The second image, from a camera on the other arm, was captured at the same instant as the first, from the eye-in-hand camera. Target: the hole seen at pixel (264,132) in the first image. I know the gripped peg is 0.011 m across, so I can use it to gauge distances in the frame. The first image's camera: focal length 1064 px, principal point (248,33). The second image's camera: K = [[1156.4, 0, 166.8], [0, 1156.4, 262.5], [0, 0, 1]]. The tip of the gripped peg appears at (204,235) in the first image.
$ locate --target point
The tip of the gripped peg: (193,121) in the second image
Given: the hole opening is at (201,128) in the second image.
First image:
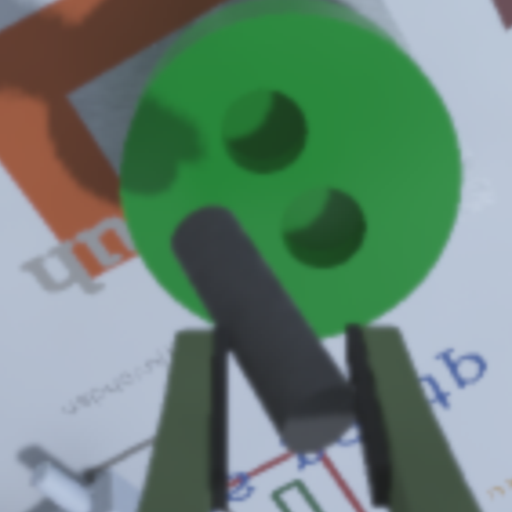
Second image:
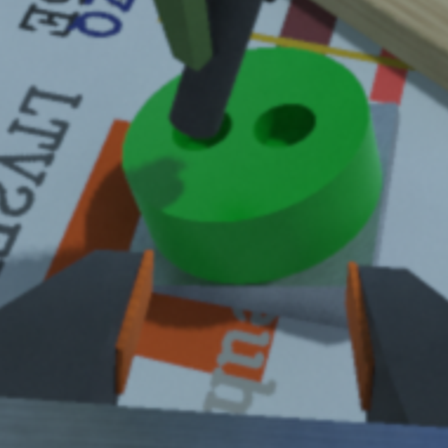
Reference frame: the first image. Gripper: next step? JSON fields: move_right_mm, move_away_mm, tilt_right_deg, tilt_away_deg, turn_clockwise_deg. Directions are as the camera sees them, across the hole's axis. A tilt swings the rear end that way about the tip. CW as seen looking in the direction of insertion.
{"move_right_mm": 9.8, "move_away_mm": -11.8, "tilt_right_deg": -23, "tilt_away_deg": -20, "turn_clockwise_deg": 0}
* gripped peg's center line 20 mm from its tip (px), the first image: (259,322)
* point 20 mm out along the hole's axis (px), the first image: (268,168)
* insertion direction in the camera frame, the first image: [-0.02, -0.17, 0.98]
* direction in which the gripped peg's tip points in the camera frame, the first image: [-0.41, -0.45, 0.79]
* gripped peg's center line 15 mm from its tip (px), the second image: (213,63)
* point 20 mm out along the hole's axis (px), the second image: (179,61)
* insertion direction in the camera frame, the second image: [0.27, 0.65, 0.71]
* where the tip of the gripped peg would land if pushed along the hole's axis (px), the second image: (211,172)
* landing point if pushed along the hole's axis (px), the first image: (206,201)
